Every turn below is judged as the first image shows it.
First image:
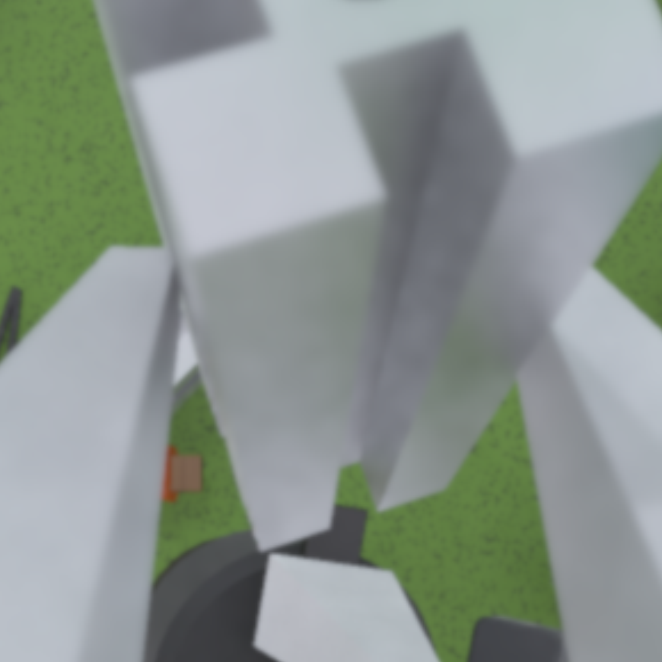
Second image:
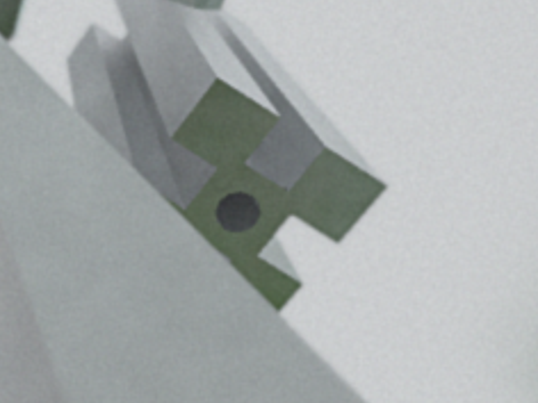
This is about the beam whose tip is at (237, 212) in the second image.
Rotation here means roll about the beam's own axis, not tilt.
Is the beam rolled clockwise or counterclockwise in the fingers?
counterclockwise
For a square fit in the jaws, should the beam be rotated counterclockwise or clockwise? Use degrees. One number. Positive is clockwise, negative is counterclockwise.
+19
